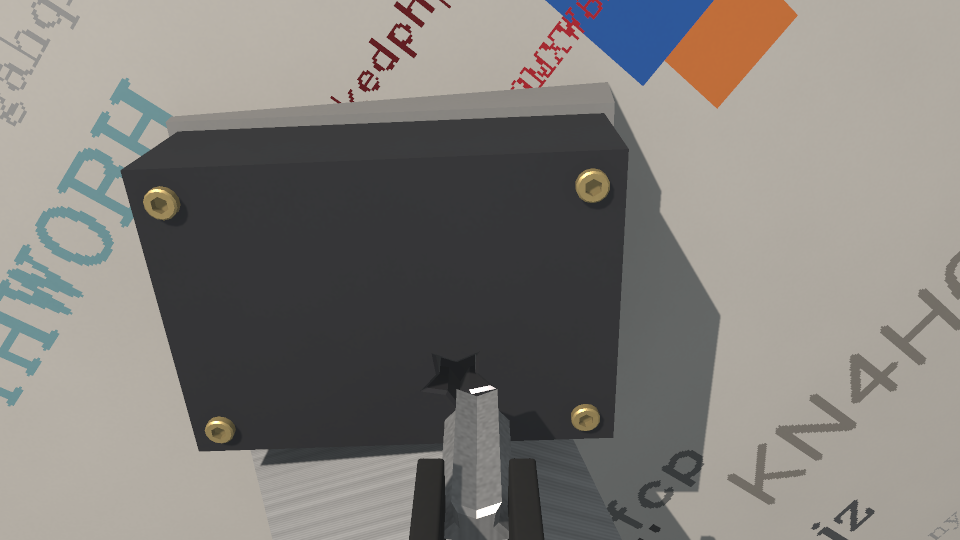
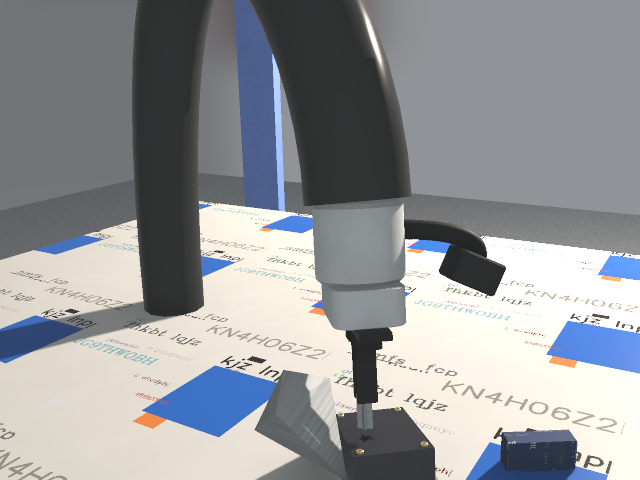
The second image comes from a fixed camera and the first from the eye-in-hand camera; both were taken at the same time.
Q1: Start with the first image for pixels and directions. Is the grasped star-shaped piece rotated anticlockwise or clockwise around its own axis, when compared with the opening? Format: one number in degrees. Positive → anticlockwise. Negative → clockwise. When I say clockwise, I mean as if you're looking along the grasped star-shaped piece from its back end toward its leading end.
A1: -3

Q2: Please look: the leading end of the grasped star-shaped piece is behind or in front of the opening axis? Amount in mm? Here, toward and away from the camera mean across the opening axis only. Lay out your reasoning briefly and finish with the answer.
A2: The first image: leading end at (477, 409), opening at (457, 379)
The second image: leading end at (365, 428), opening at (365, 437)
Let g be the gap along the axis, d the offset away from the first image's camera, and s the offset to the right in the first image
s ≈ 3.5 mm
In the first image it looks 4.8 mm out along the axis: 0.58 g + 0.81 d - 0.02 s = 4.8
In the second image it looks 6.5 mm out along the axis: 0.92 g - 0.05 d - 0.39 s = 6.5
Solving: g = 8.5 mm, d = -0.1 mm
=> In front, 0.1 mm

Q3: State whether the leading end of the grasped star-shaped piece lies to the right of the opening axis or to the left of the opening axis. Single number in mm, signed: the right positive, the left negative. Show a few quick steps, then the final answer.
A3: Leading end at (477, 409), opening at (457, 379)
Gap along the axis ≈ 8.5 mm
Pushed straight in, it lands at (477, 379)
Its miss has a component of 19.6 px to the right
Scale that way ≈ 5.53 px/mm
Offset = 19.6 / 5.53 = 3.5 mm
=> 3.5
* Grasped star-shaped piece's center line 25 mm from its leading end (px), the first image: (476, 523)
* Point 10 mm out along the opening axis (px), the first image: (455, 414)
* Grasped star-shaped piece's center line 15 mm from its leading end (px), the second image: (364, 407)
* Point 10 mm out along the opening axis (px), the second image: (364, 424)
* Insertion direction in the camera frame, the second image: [0.05, 0.99, 0.12]
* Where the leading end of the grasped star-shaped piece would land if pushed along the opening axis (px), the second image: (366, 439)
